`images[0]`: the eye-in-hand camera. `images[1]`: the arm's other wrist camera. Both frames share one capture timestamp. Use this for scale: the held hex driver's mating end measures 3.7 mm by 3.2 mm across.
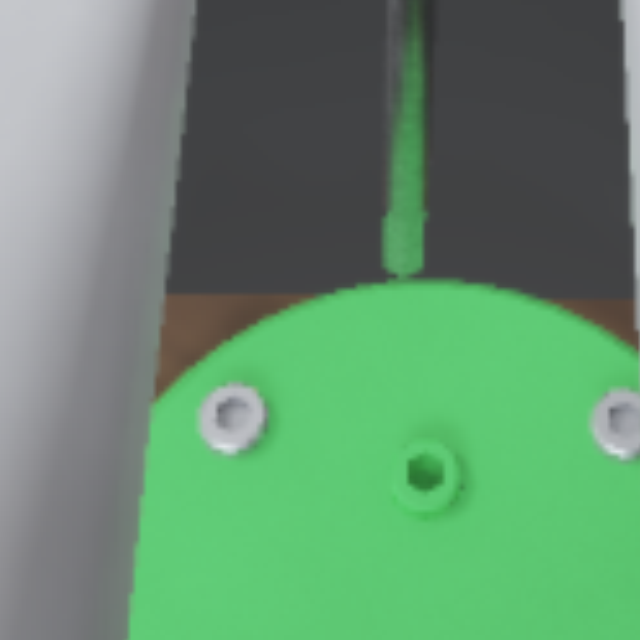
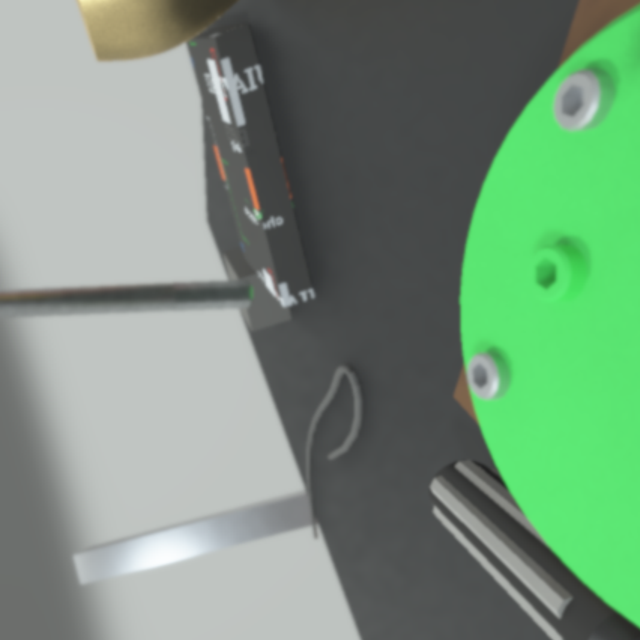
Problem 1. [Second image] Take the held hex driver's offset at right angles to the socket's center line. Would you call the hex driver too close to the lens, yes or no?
No
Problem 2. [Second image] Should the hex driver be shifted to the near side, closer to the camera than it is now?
Yes
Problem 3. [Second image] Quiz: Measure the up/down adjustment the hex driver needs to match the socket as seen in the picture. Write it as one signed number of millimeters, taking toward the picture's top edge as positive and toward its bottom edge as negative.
+1 mm
